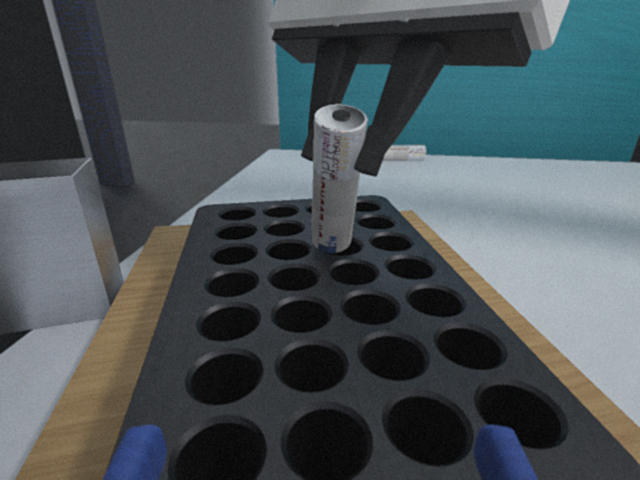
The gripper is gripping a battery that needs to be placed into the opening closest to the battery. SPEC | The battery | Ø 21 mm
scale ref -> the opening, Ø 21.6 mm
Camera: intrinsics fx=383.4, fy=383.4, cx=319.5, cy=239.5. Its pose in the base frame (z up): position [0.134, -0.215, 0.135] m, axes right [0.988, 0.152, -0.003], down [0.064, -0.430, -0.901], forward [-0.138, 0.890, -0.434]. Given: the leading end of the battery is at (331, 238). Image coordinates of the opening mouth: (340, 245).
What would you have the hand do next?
Swing the battery's upper end 3° to the left and 21° away from the viewer, pivoting on its leading end. Move the battery 5.3 mm to the right and 0.8 mm away from the viewer. Then slide it straight in.

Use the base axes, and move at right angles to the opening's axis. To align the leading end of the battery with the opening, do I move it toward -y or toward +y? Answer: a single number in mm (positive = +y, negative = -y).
+1.4

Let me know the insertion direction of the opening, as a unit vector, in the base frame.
[0.00, 0.00, -1.00]

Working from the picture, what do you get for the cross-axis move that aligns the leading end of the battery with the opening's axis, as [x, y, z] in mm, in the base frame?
[5.1, 1.4, 0.0]

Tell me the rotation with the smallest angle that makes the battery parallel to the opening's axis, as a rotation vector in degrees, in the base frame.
[-21, -5, 0]

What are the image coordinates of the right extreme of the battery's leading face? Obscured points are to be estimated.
(350, 239)

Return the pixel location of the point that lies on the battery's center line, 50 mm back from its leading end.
(337, 159)

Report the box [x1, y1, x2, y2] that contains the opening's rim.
[320, 236, 361, 254]

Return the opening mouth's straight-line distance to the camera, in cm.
20.5 cm

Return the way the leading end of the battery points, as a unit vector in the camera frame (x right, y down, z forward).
[-0.03, 0.68, 0.73]

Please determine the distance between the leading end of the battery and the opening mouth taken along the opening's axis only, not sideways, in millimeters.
4.3 mm

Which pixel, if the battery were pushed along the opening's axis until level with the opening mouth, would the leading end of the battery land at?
(331, 245)

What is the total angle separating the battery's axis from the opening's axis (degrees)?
22°
